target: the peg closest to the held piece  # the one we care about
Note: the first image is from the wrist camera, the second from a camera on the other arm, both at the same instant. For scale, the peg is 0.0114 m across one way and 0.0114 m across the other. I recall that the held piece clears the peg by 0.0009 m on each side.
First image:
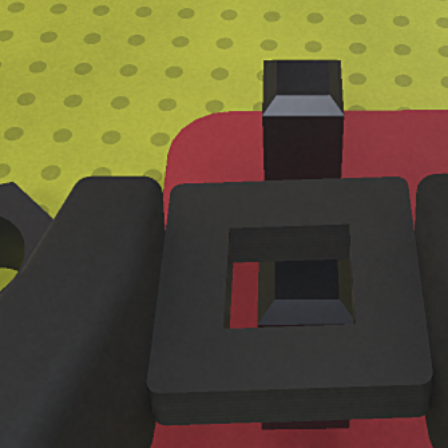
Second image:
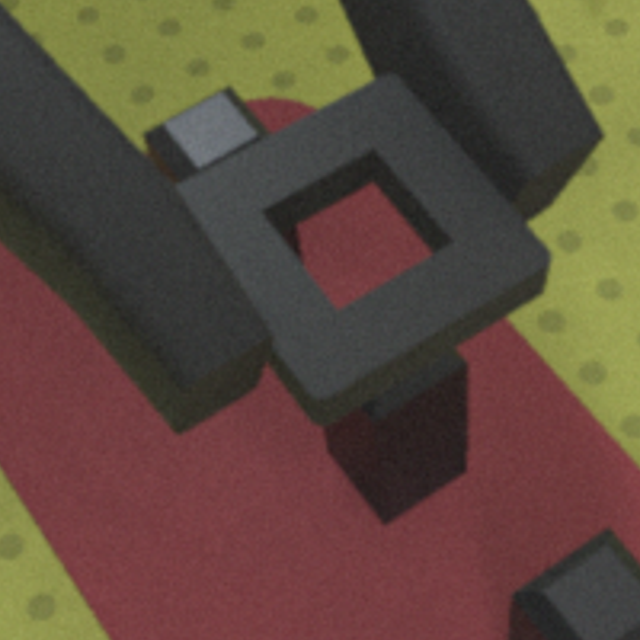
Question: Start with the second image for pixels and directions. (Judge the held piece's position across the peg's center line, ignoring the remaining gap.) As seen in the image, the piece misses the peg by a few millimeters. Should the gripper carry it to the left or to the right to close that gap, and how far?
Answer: To the right, 2.2 mm
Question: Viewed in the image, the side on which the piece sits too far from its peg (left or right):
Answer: Left
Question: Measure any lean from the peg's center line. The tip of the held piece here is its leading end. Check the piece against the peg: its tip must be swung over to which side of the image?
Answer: Right
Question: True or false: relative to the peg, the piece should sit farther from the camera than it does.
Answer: False
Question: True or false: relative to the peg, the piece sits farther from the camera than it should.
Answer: True
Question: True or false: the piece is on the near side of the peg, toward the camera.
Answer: False
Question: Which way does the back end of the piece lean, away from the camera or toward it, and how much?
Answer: Toward the camera, 2 degrees.
